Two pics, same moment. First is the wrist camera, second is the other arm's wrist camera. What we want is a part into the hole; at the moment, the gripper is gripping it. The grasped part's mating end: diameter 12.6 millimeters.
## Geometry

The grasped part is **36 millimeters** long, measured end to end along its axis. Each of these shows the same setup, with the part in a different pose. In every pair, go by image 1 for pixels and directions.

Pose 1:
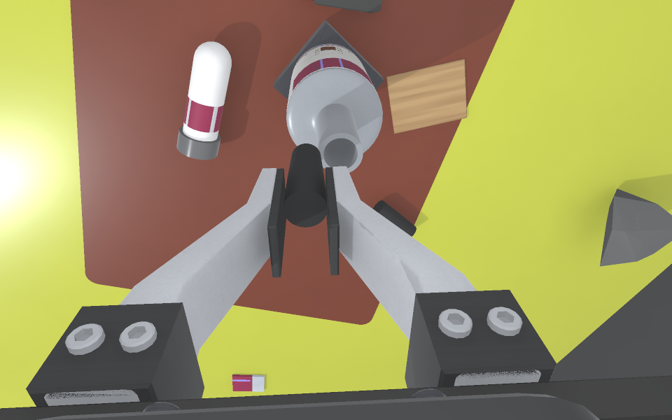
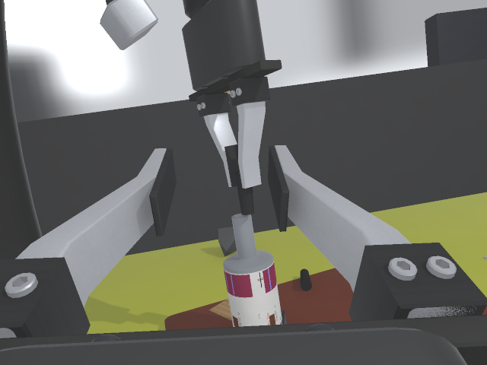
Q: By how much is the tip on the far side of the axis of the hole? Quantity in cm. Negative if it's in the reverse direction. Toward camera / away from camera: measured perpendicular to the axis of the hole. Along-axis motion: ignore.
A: -0.16
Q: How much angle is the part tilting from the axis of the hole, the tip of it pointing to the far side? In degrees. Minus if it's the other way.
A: -2
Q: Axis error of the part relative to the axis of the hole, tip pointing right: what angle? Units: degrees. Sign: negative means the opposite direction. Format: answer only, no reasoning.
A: 0
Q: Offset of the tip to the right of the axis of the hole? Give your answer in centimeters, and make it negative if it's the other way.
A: -1.31
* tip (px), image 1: [306, 157]
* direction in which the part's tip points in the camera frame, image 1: [-0.05, -0.55, 0.83]

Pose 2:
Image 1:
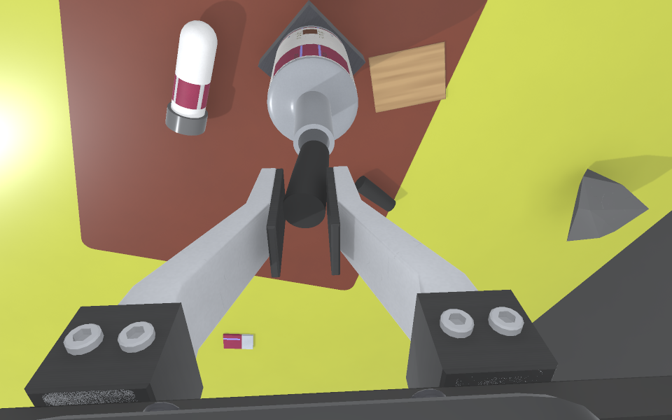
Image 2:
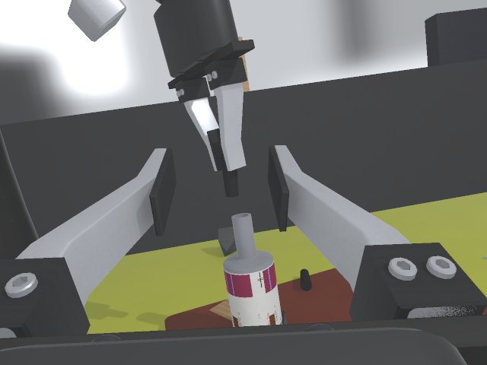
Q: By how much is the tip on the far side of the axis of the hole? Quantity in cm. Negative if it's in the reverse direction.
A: -0.58
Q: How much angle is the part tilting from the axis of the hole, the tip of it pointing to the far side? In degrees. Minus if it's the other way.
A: 0
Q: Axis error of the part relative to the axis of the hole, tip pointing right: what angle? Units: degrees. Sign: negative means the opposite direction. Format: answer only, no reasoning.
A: 6
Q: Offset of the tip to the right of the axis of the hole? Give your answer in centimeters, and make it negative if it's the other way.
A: 0.02
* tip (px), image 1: [314, 153]
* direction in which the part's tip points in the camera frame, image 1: [0.06, -0.60, 0.80]

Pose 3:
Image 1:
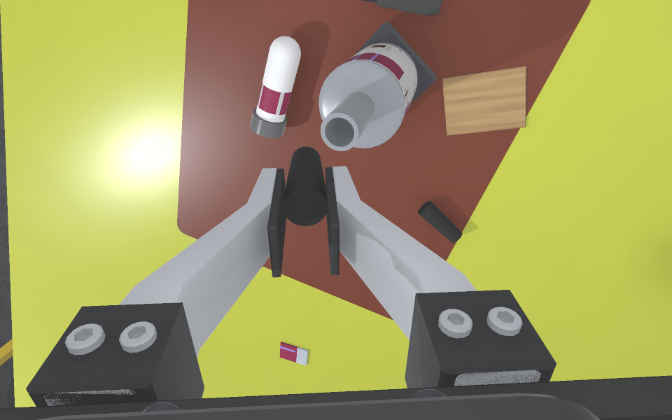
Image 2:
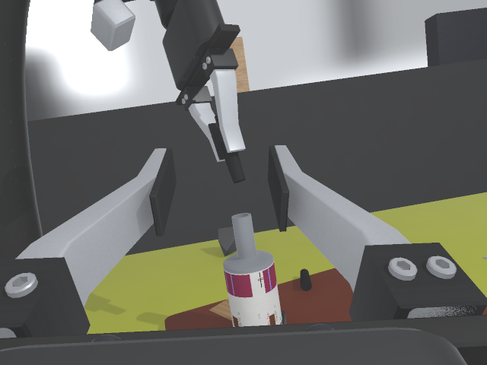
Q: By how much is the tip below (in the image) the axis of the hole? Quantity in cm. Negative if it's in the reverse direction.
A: 0.09
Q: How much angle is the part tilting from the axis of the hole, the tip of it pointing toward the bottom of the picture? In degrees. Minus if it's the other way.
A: 0
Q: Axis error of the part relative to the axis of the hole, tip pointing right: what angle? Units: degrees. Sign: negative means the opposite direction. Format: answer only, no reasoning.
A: -19
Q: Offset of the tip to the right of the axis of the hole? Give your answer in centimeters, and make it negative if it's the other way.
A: -0.45
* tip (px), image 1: [306, 160]
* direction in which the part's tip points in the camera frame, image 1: [-0.05, -0.51, 0.86]

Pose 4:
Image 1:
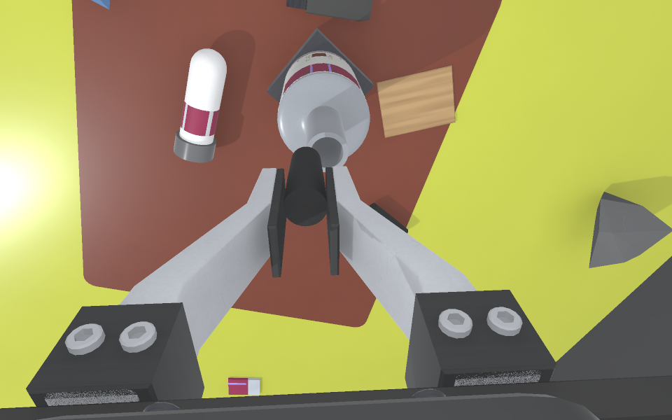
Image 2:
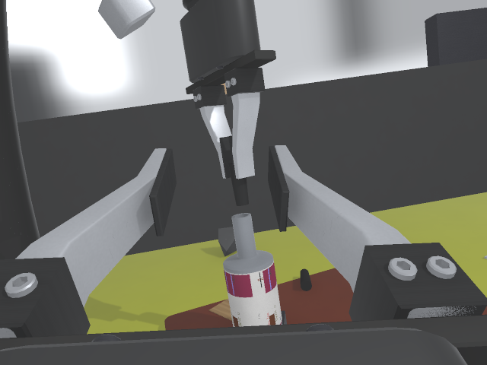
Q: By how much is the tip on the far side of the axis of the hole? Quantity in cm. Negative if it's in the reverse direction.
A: -0.20
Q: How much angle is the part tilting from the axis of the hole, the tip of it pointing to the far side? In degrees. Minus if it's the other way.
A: 0
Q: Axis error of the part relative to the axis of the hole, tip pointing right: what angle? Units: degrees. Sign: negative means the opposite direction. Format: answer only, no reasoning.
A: 0
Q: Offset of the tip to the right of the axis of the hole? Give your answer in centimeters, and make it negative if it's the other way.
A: -0.83
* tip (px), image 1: [306, 160]
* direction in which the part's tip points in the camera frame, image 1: [-0.05, -0.51, 0.86]
